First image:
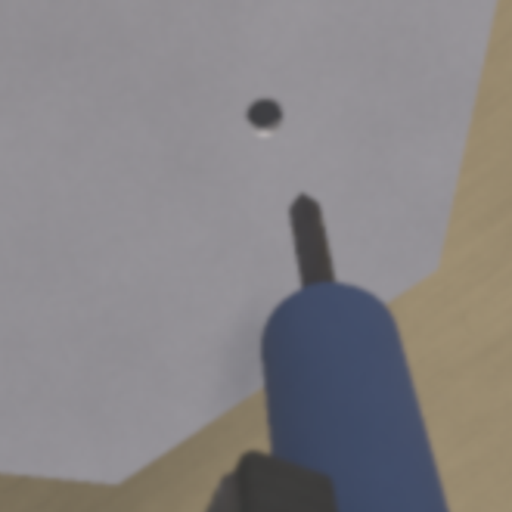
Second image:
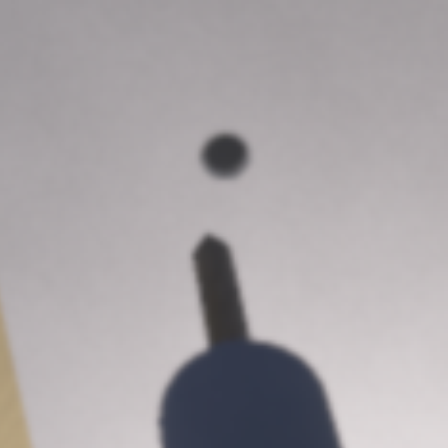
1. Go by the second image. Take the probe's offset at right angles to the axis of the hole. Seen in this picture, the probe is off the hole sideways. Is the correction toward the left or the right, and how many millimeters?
Toward the right, 2.1 mm
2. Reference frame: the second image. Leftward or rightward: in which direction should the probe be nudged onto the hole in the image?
Rightward
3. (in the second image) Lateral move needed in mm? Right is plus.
2.1 mm
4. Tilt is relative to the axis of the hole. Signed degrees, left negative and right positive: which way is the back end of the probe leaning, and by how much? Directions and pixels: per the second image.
+3°
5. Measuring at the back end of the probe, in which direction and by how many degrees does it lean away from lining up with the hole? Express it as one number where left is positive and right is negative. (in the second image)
-3°
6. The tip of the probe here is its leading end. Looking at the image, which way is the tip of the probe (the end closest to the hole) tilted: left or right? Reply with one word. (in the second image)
left
